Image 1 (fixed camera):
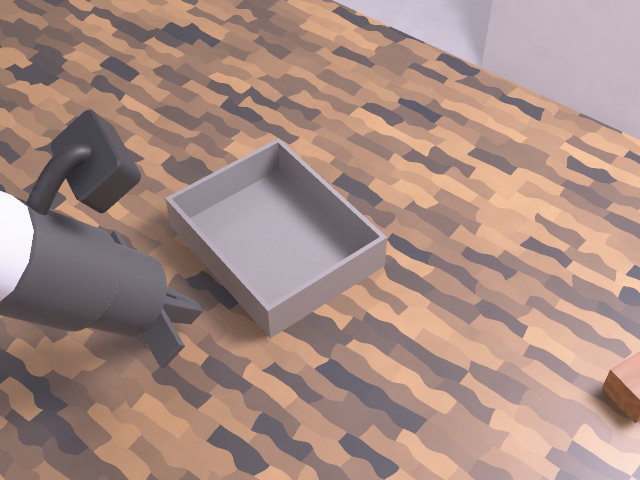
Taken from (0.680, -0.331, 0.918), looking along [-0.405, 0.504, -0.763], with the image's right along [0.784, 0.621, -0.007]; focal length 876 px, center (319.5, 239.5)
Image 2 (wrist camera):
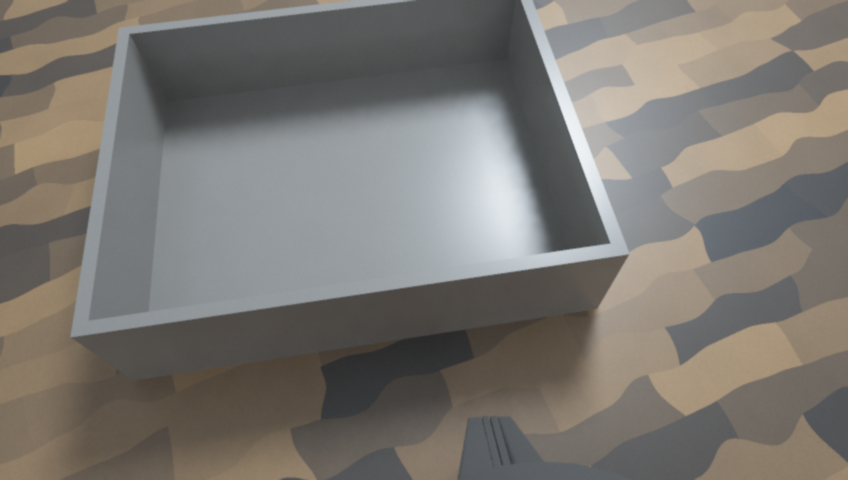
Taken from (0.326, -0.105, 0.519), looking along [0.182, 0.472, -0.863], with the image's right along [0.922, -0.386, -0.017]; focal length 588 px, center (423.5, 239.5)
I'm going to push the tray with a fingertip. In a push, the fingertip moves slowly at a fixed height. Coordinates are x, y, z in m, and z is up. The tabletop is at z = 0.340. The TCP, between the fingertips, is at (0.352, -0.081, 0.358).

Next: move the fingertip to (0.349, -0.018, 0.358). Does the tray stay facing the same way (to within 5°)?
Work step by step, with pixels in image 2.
The push goes from (489, 442) to (393, 256).
In image 2, it goes mostly up.
The center of mass is at (349, 173). Projected to the push's height, it's at (347, 163).
The push's line passes through the center of mass.
Pushing up, through the center of mass, slides it with almost no turn.
Answer: Yes

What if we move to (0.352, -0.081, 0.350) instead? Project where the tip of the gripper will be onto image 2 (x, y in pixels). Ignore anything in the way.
(487, 448)
